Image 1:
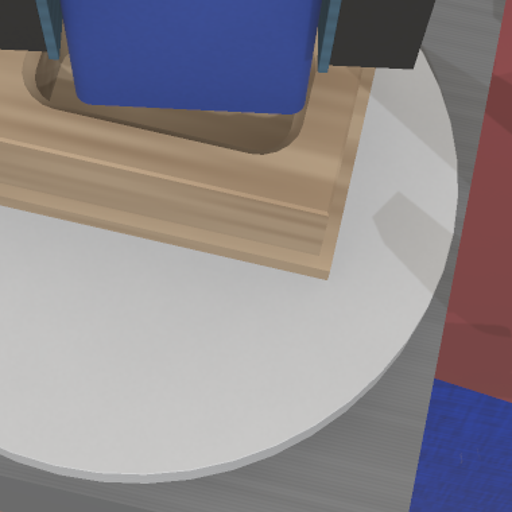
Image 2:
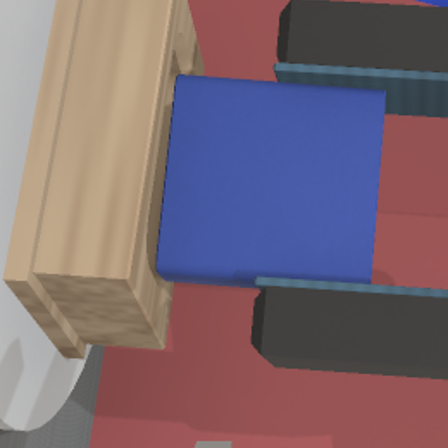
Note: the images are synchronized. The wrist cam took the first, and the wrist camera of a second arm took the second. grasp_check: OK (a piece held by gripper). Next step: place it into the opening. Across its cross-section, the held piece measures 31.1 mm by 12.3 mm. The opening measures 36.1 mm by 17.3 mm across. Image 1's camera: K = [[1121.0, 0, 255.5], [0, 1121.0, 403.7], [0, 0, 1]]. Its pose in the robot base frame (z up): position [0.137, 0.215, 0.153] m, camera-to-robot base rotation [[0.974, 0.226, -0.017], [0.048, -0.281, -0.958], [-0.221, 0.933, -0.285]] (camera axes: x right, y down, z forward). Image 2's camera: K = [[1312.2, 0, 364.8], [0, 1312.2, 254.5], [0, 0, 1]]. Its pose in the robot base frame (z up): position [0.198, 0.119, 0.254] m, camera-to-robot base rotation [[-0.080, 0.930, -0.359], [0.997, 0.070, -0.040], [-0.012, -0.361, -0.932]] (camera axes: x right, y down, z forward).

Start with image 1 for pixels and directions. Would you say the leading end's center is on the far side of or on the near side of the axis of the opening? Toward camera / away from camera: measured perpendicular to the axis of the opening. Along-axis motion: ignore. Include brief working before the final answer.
Image 1: leading end at [192, 71], opening at [170, 67]
Image 2: leading end at [170, 178], opening at [171, 160]
Let g be the gap along the axis, d the offset away from image 1's camera, and s the offset to the right in image 1
s ≈ 3.0 mm
In image 1 it looks -0.6 mm out along the axis: 0.55 g + 0.84 d - 0.01 s = -0.6
In image 2 it looks 0.1 mm out along the axis: 0.98 g + 0.19 d - 0.03 s = 0.1
Solving: g = 0.4 mm, d = -0.9 mm
Answer: near side

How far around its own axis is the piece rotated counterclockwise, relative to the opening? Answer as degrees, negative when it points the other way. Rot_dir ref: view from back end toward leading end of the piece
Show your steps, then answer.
Across its leading end, its midline runs from [77, 65] to [305, 77]
Matched to the opening, that would run from [81, 46] to [303, 96]
So it's rolled about 11° counterclockwise
Answer: 11

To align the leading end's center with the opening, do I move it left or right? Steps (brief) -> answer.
Leading end at [192, 71], opening at [170, 67]
Gap along the axis ≈ 0.4 mm
Pushed straight in, it lands at [192, 73]
Its miss has a component of 21.8 px right
Scale that way ≈ 7.3 px/mm
Offset = 21.8 / 7.3 = 3.0 mm
Answer: left

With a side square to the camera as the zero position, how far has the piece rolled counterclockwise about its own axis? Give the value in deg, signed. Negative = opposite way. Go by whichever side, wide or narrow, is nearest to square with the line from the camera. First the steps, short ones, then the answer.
Across its leading end, its midline runs from [77, 65] to [305, 77]
Square to the camera, that would run from [77, 70] to [305, 73]
So it's rolled about 3° clockwise
Answer: -3

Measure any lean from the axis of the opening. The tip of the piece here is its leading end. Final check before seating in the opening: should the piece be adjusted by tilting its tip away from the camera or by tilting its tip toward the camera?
It should be adjusted by tilting its tip 2° away from the camera.

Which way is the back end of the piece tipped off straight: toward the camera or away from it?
The back end is tipped away from the camera.

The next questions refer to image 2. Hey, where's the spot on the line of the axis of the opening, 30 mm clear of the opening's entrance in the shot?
[363, 173]

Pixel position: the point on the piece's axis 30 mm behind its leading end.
[363, 193]

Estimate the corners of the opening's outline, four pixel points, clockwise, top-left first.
[178, 31], [193, 84], [164, 287], [146, 247]

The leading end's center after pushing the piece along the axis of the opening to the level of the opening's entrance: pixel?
[168, 178]
